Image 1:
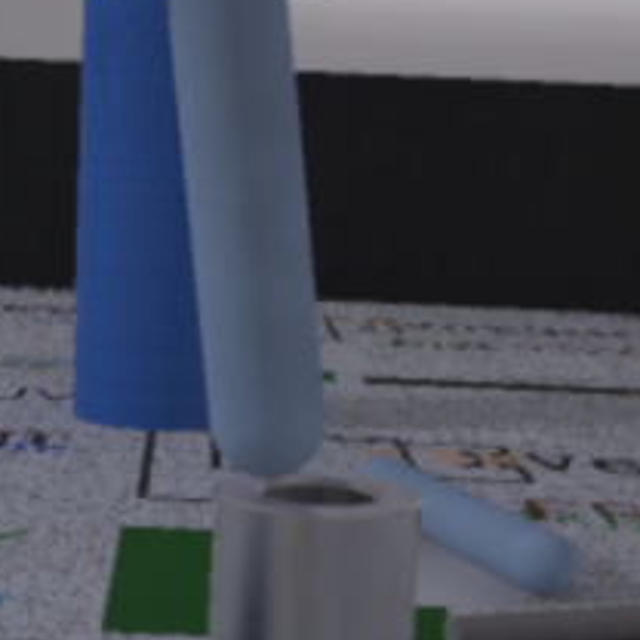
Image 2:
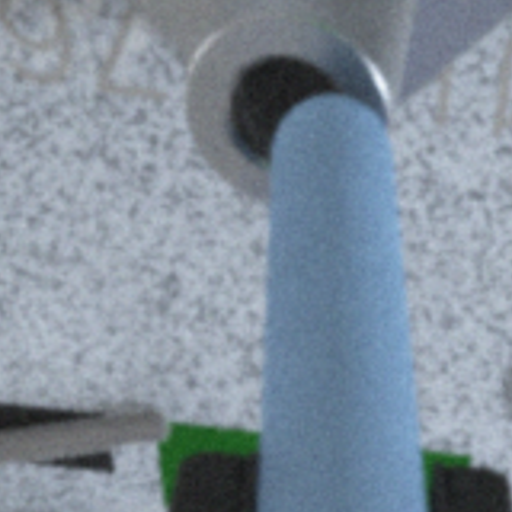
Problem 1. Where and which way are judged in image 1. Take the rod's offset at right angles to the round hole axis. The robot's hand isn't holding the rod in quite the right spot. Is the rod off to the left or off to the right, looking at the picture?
It's off to the left.
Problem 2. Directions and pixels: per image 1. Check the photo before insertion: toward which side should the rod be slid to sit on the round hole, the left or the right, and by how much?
The right, 6 mm
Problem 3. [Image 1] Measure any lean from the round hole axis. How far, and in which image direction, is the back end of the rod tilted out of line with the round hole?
8° to the left
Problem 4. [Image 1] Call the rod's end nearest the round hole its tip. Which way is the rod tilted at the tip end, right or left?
Right
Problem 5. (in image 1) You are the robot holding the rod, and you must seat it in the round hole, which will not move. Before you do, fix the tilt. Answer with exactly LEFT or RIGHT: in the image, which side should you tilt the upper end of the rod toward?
RIGHT
